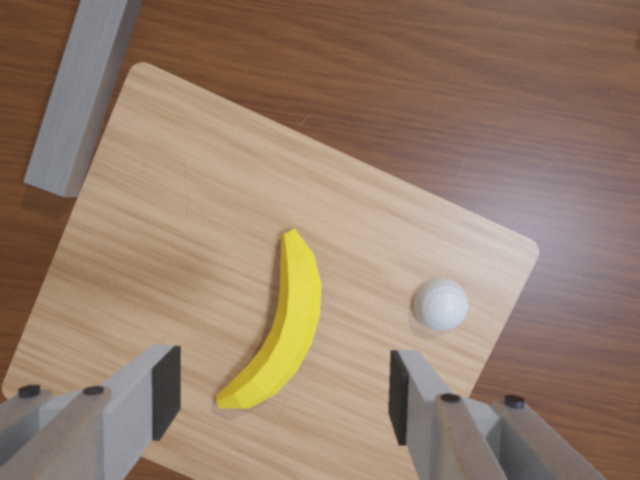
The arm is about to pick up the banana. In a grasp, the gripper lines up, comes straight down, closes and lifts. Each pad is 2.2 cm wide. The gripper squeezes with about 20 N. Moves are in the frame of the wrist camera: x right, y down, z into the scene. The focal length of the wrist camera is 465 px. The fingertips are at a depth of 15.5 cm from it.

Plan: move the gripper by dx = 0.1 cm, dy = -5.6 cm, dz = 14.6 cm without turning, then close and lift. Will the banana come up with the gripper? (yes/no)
no
